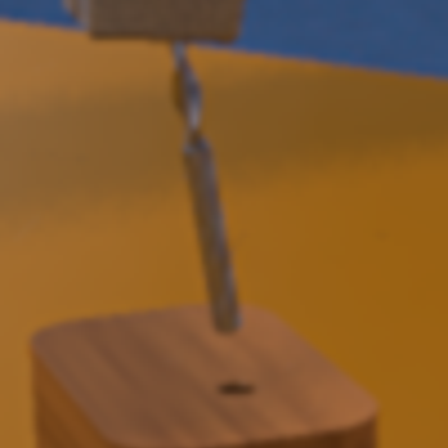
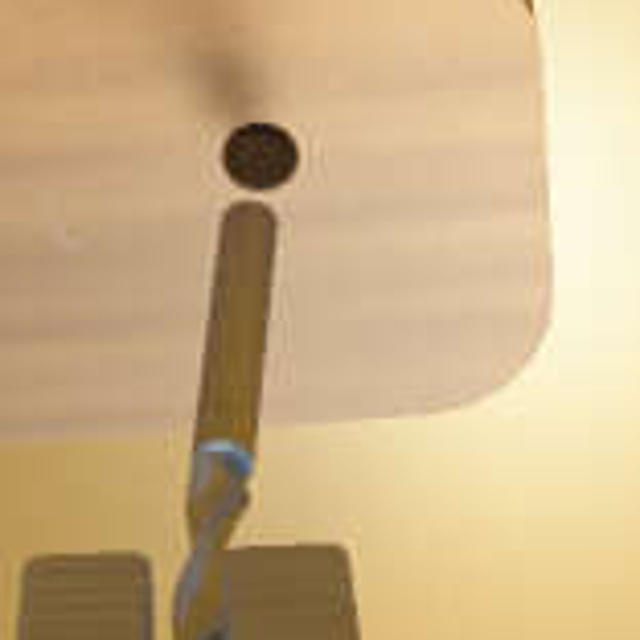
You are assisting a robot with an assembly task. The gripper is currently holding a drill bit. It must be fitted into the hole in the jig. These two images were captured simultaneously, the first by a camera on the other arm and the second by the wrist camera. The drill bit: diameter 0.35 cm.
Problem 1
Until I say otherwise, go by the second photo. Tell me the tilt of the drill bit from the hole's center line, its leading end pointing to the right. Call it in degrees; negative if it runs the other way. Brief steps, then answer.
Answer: Leading end at (249, 220)
30 mm back along its center line: (212, 551)
If it were straight, that would be at (241, 490)
The difference has a component of 27.7 px to the left
At about 19.39 px/mm, that's 27.7 / 19.39 = 1.4 mm
Its rear end leans asin(1.4 / 30) = 3° that way, so its leading end points to the right
Answer: 3
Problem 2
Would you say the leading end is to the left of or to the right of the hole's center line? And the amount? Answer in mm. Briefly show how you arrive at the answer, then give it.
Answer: Leading end at (249, 220), hole at (260, 157)
Gap along the axis ≈ 7.4 mm
Pushed straight in, it lands at (251, 166)
Its miss has a component of 8.6 px to the left
Scale that way ≈ 15.9 px/mm
Offset = 8.6 / 15.9 = 0.5 mm
Answer: 0.5 mm left
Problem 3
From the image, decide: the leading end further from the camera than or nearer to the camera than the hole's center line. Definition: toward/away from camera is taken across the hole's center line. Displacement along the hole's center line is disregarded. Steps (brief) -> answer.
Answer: The second photo: leading end at (249, 220), hole at (260, 157)
The first photo: leading end at (228, 330), hole at (236, 388)
Let g be the gap along the axis, d the offset away from the second photo's camera, and s the offset to the right in the second photo
s ≈ -0.5 mm
In the second photo it looks 3.8 mm out along the axis: 0.44 g + 0.9 d = 3.8
In the first photo it looks 7.1 mm out along the axis: 0.94 g - 0.07 d - 0.33 s = 7.1
Solving: g = 7.4 mm, d = 0.6 mm
Answer: further
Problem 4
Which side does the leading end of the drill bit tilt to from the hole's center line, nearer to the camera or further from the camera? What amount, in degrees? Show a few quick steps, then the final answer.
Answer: Leading end at (249, 220)
30 mm back along its center line: (212, 551)
If it were straight, that would be at (241, 490)
The difference has a component of 64.7 px further from the camera
At about 16.45 px/mm, that's 64.7 / 16.45 = 3.9 mm
Its rear end leans asin(3.9 / 30) = 7° that way, so its leading end points nearer to the camera
Answer: 7° nearer
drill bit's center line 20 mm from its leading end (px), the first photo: (200, 172)
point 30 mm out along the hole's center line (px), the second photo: (254, 405)
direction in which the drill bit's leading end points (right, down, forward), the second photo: [0.03, -0.51, 0.86]
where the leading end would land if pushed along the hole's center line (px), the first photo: (230, 387)
